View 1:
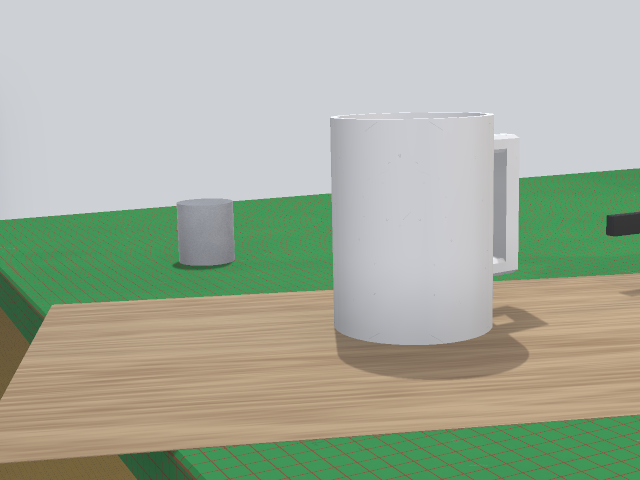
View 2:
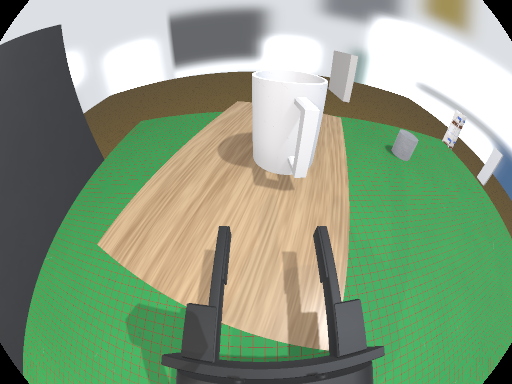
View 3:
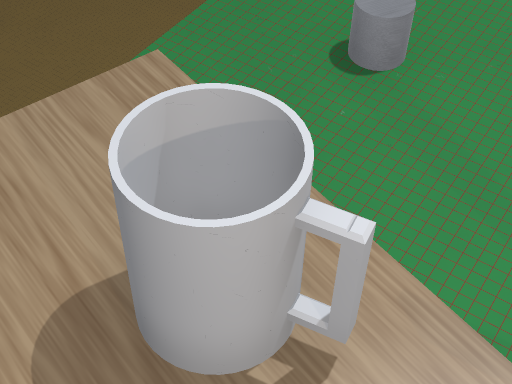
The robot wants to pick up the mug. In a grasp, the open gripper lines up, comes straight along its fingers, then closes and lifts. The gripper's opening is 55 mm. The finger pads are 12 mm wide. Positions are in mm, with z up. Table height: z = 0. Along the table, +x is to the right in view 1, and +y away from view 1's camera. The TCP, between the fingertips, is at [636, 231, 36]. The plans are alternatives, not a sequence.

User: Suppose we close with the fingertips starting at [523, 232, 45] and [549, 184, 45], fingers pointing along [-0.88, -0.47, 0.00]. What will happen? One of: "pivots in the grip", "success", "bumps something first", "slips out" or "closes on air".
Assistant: success

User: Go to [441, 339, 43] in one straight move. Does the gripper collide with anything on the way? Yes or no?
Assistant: No

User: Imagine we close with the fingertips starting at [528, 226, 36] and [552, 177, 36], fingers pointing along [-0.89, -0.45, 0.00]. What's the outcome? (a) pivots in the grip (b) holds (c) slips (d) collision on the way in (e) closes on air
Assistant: b
